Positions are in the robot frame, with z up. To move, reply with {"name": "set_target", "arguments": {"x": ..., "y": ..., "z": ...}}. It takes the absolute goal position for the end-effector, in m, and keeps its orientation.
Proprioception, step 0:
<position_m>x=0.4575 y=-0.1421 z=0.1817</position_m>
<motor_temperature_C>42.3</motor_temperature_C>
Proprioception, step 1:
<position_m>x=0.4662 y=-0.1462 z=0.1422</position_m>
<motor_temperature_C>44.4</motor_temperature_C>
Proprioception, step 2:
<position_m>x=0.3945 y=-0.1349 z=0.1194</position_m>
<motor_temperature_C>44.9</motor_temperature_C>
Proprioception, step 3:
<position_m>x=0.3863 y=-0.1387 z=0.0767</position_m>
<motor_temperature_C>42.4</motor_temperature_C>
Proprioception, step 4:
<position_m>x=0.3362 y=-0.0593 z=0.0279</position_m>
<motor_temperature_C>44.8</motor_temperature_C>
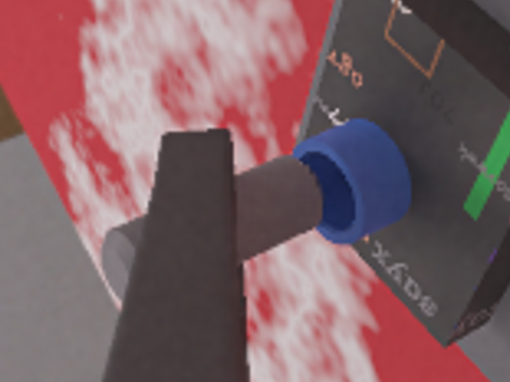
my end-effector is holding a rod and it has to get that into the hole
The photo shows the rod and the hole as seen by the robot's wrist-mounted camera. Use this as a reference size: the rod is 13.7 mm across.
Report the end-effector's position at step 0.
x=0.4575 y=-0.1421 z=0.1817

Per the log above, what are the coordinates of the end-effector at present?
x=0.3362 y=-0.0593 z=0.0279

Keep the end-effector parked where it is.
{"name": "set_target", "arguments": {"x": 0.3362, "y": -0.0593, "z": 0.0279}}

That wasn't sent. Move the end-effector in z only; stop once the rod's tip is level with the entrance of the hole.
{"name": "set_target", "arguments": {"x": 0.3362, "y": -0.0593, "z": 0.0266}}
